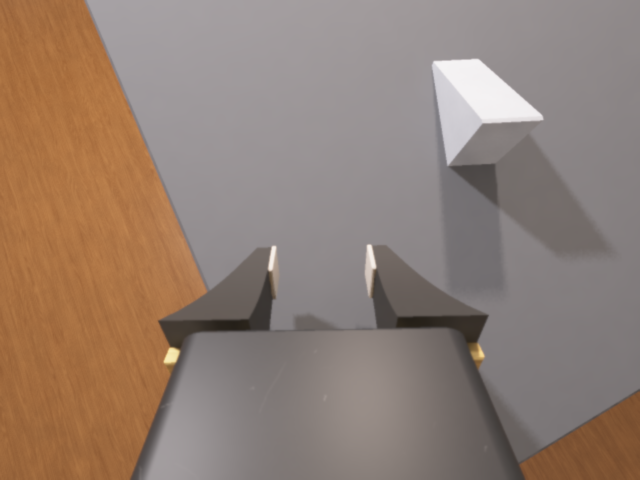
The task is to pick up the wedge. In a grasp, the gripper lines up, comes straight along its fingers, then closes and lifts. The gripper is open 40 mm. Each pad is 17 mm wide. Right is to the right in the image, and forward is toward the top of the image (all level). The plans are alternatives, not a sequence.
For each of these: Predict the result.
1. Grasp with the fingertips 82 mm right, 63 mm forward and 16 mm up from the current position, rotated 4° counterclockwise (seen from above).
It's held firmly, and lifts cleanly.
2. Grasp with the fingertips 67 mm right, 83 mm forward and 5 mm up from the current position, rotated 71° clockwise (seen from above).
A finger hits the wedge on the way in.
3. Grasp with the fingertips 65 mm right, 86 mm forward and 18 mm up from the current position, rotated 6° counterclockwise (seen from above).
The fingers miss it, and close on air.
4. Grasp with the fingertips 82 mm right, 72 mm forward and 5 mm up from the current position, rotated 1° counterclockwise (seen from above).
It's held firmly, and lifts cleanly.
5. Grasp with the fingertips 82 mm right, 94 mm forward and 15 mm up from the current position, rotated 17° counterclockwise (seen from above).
The fingers miss it, and close on air.
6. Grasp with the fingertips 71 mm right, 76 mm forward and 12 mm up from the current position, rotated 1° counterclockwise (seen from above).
A finger hits the wedge on the way in.
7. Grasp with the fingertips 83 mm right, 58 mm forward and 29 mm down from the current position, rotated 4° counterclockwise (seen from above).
A finger hits the table on the way in.
